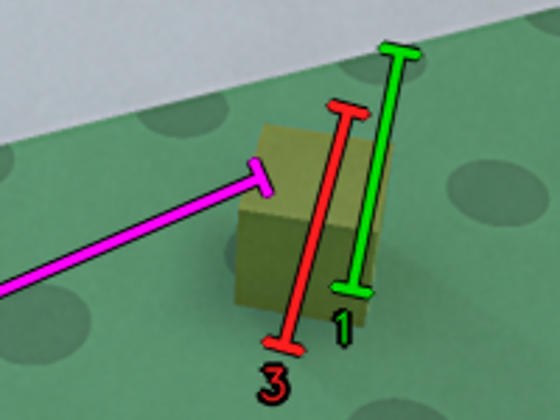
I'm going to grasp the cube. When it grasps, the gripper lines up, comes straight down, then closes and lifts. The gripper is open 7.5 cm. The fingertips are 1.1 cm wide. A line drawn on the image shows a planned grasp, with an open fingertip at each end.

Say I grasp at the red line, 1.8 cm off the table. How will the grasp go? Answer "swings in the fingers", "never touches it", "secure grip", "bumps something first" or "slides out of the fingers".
secure grip
